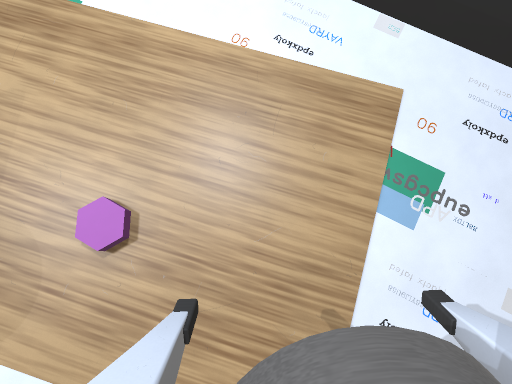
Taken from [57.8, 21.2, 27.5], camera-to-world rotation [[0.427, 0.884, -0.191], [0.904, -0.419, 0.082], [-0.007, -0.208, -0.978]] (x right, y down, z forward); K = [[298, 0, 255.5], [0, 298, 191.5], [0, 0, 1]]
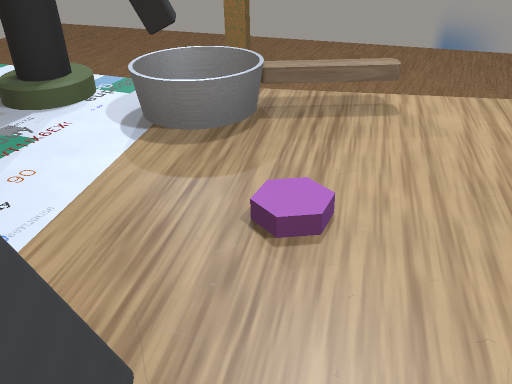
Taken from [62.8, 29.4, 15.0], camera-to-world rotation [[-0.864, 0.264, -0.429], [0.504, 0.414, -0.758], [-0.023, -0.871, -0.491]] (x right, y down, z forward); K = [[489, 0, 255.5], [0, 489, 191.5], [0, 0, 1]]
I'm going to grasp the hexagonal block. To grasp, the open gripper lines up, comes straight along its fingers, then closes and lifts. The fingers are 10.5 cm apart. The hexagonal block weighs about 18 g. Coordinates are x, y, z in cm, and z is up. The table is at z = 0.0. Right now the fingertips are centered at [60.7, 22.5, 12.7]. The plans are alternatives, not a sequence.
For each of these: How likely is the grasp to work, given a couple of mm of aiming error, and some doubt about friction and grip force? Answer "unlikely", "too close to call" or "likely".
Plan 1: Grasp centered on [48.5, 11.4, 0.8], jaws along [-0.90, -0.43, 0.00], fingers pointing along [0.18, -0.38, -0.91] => too close to call
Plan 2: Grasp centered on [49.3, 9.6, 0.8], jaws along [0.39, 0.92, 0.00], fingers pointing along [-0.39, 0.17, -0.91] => likely
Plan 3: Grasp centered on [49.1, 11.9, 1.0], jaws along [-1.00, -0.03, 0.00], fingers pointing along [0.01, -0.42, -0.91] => unlikely
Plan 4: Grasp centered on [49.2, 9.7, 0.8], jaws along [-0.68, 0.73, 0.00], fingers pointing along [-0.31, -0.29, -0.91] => likely
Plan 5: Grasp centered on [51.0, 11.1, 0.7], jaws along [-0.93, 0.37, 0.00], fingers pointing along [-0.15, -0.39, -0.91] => unlikely
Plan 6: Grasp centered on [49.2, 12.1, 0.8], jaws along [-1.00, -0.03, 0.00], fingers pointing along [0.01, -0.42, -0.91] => unlikely
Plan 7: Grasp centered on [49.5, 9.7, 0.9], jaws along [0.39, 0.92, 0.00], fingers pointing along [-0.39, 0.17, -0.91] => likely
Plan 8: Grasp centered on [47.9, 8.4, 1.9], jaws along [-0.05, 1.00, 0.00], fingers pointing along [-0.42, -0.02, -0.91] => unlikely
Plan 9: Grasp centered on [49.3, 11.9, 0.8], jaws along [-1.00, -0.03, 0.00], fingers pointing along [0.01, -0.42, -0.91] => unlikely
